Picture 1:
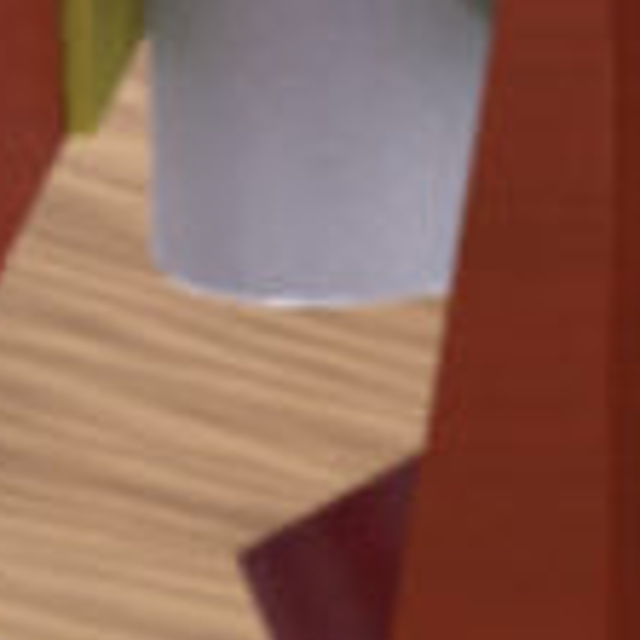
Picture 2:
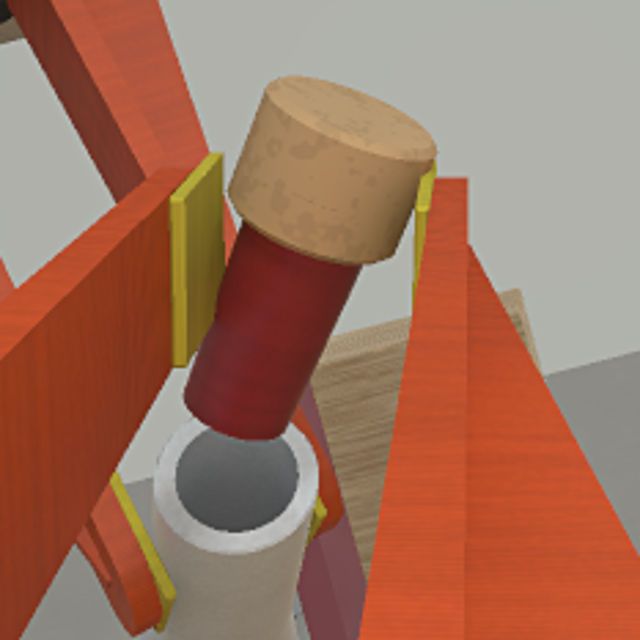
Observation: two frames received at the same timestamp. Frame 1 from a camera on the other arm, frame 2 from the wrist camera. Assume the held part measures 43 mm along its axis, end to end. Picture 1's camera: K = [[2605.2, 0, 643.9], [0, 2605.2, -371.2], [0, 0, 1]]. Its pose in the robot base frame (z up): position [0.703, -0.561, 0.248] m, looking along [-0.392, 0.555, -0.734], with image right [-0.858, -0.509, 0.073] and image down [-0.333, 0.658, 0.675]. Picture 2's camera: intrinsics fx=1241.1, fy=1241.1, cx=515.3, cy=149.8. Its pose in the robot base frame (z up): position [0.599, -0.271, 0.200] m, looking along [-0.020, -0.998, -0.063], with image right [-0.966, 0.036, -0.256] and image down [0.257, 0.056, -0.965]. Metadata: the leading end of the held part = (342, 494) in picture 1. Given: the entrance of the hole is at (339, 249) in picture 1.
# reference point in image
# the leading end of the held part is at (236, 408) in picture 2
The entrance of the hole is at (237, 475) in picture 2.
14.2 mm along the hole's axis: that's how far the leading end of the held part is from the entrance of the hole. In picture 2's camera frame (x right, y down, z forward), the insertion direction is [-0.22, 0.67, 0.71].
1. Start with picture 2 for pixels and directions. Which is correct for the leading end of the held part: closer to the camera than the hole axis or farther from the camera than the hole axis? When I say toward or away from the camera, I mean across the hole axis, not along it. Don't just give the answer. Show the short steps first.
Picture 2: leading end at (236, 408), hole at (237, 475)
Picture 1: leading end at (342, 494), hole at (339, 249)
Let g be the gap along the axis, d the offset away from picture 2's camera, and s the offset to the right in picture 2
s ≈ -1.1 mm
In picture 2 it looks 8.4 mm out along the axis: 0.46 g + 0.89 d + 0.01 s = 8.4
In picture 1 it looks 14.3 mm out along the axis: 0.96 g + 0.26 d - 0.13 s = 14.3
Solving: g = 14.2 mm, d = 2.1 mm
Answer: farther
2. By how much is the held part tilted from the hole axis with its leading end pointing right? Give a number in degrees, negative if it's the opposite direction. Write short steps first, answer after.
Leading end at (236, 408)
30 mm back along its center line: (317, 206)
If it were straight, that would be at (251, 271)
The difference has a component of 61.4 px right
At about 8.53 px/mm, that's 61.4 / 8.53 = 7.2 mm
Its tail end leans asin(7.2 / 30) = 14° that way, so its leading end points left
Answer: -14
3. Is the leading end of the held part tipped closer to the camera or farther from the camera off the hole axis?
closer
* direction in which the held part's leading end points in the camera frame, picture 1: [-0.47, -0.85, 0.22]
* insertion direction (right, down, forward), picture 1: [-0.01, -1.00, -0.06]
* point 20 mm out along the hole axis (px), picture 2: (246, 399)
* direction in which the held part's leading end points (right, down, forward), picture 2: [-0.39, 0.89, 0.24]
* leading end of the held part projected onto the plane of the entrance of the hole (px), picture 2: (230, 461)
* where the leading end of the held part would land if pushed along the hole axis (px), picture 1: (338, 260)
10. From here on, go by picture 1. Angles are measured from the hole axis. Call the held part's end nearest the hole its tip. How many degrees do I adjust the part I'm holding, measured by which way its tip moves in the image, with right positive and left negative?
25°
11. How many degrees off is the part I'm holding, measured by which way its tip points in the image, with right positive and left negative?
-25°
